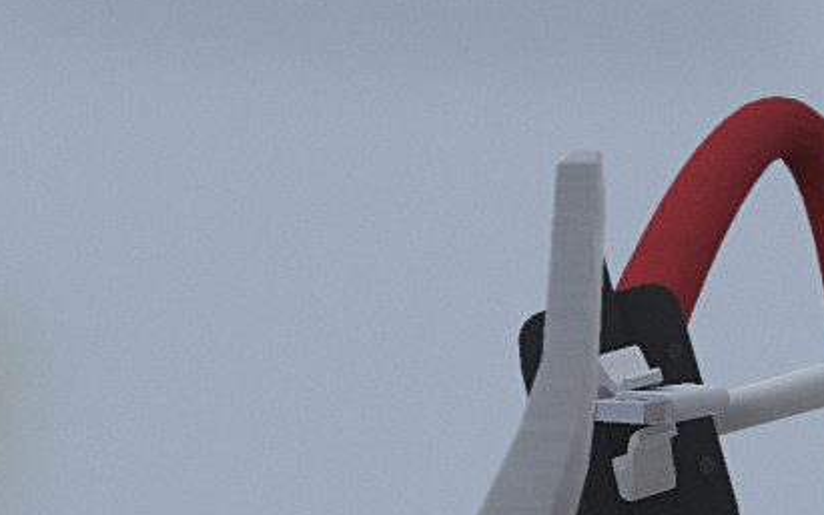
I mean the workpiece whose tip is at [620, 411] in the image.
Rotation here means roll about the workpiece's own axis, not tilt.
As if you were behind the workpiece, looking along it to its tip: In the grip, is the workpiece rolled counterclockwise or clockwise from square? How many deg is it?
Counterclockwise, 19°
